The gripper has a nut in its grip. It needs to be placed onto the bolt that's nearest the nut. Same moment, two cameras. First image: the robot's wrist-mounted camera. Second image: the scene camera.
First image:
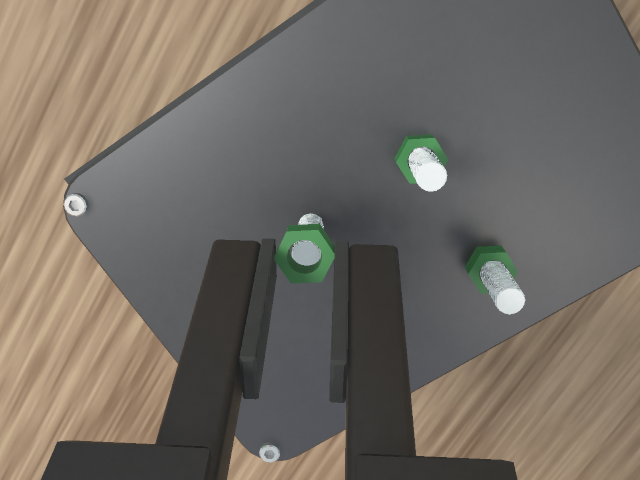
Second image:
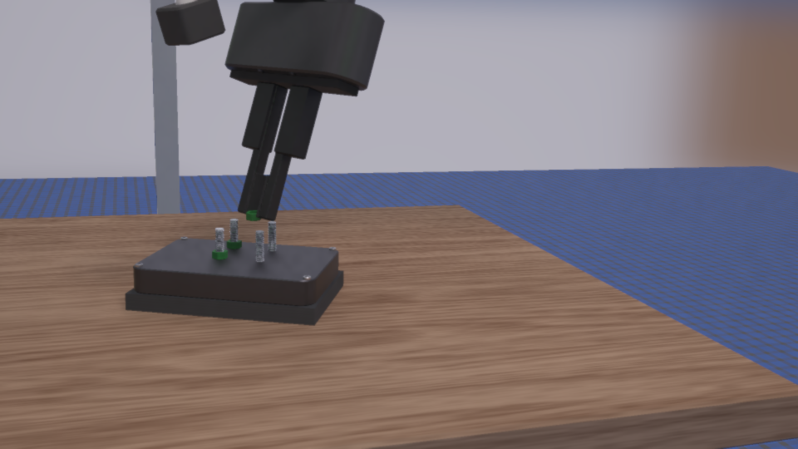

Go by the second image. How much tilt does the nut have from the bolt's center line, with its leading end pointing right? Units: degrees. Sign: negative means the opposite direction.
+2
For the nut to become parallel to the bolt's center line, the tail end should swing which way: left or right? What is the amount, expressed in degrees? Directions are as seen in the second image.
2° right
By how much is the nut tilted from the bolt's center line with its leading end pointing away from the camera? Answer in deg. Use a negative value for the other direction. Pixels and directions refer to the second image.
+3
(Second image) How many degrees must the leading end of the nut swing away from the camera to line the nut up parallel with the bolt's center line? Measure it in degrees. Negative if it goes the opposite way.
-3
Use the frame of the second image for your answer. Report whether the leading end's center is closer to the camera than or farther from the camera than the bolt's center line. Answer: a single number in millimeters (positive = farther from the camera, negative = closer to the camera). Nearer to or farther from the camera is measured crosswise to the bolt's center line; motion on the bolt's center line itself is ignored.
-2
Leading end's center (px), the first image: [306, 249]
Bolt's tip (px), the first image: [306, 255]
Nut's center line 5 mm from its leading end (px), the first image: [304, 256]
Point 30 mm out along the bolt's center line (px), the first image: [295, 317]
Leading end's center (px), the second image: [254, 219]
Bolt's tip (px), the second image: [259, 231]
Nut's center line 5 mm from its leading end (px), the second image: [253, 212]
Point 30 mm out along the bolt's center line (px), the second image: [259, 188]
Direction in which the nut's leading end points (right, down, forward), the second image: [-0.01, 0.96, 0.28]
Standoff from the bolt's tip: 9 mm
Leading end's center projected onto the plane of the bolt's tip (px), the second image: [254, 232]
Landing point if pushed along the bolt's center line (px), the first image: [308, 235]
